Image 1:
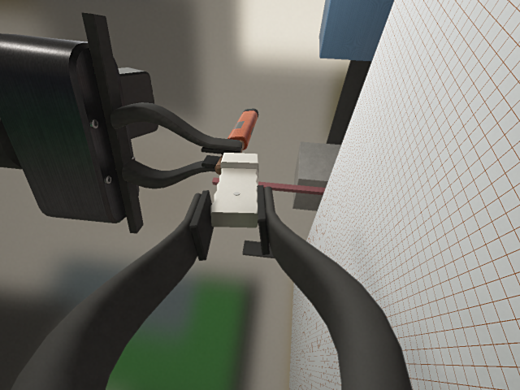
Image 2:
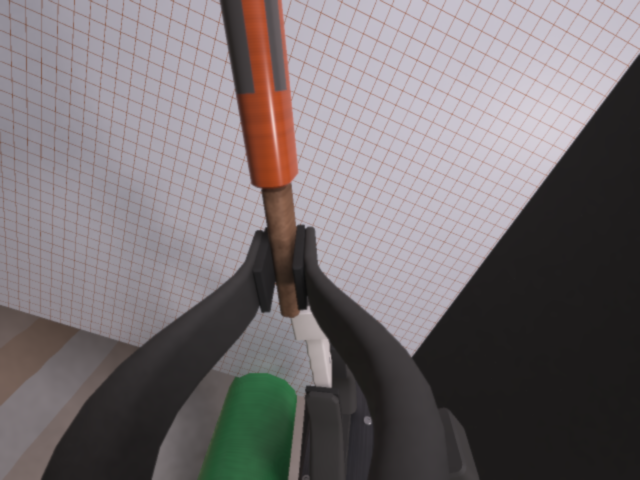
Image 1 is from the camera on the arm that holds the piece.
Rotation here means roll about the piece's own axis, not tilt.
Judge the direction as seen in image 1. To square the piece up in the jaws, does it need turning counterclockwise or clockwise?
Counterclockwise
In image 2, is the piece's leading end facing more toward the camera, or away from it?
Toward
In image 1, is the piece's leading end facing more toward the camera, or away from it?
Away
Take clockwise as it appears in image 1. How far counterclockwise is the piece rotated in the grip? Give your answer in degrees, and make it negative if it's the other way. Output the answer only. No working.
-8
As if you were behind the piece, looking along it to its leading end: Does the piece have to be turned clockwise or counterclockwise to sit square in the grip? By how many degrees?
Counterclockwise, 8 degrees
